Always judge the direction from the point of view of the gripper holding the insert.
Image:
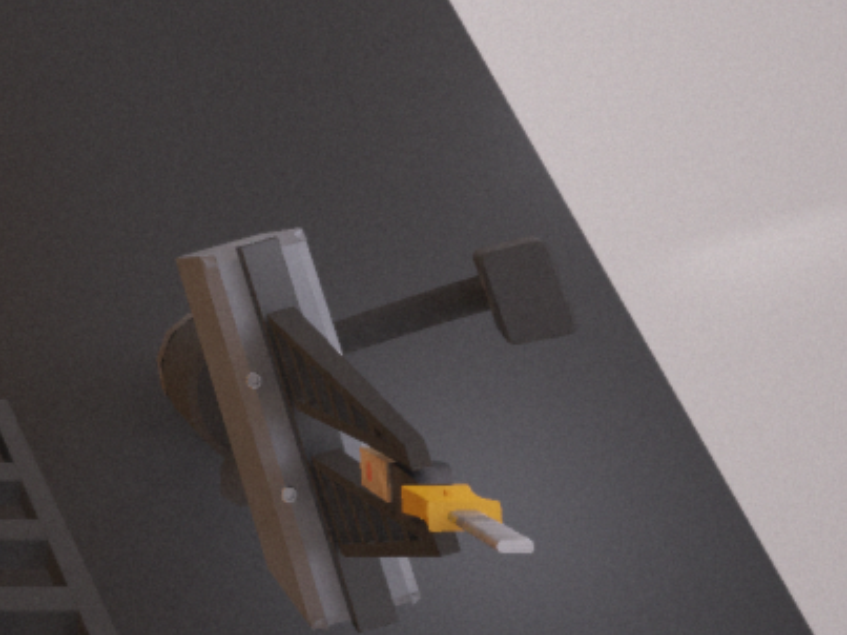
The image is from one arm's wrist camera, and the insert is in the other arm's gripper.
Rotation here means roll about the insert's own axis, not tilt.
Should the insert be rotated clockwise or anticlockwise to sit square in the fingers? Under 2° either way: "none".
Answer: clockwise
